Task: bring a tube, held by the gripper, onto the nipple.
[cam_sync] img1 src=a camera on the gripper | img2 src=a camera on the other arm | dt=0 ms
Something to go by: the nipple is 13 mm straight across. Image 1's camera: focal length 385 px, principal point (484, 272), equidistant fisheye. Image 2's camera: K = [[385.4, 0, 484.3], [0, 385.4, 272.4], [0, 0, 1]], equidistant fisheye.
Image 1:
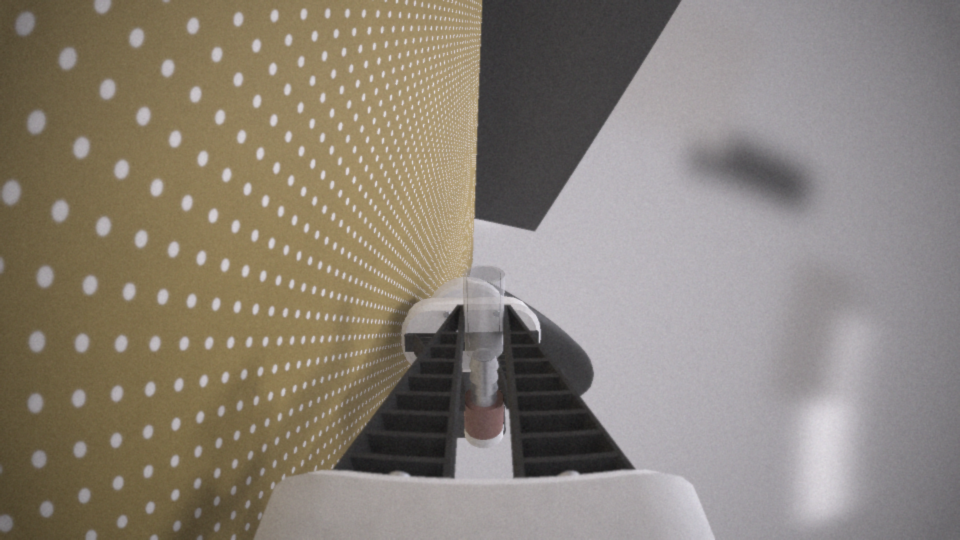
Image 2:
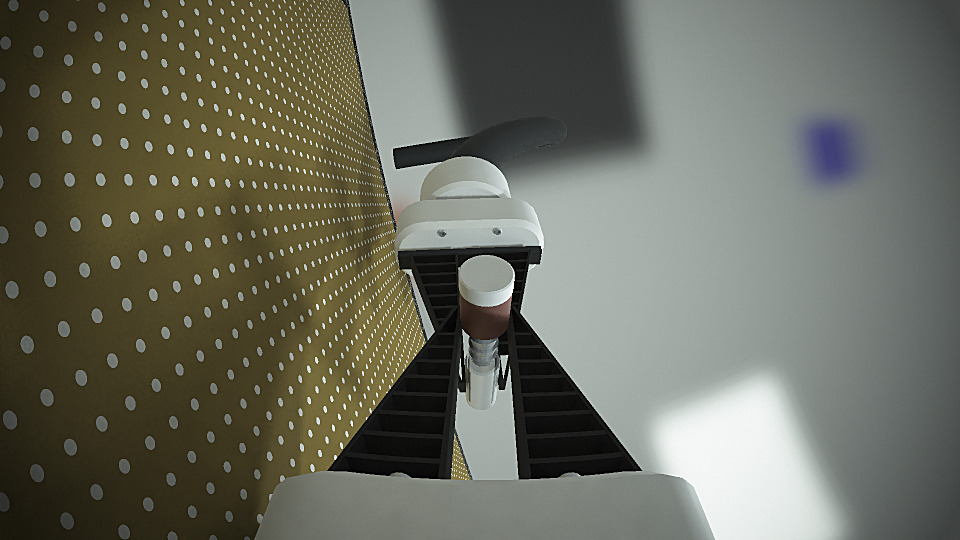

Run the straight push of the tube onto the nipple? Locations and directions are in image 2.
Yes. It's lined up and straight, so slide it straight on.
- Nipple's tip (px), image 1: (483, 354)
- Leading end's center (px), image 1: (483, 349)
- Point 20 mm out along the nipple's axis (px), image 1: (483, 316)
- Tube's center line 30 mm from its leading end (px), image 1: (483, 288)
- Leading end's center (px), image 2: (482, 360)
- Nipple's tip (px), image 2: (482, 357)
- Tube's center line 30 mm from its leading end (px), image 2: (481, 391)
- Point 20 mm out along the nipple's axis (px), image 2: (481, 379)
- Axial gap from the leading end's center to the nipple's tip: 2.8 mm
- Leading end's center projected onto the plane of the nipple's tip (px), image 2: (482, 357)
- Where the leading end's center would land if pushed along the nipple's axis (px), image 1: (483, 354)
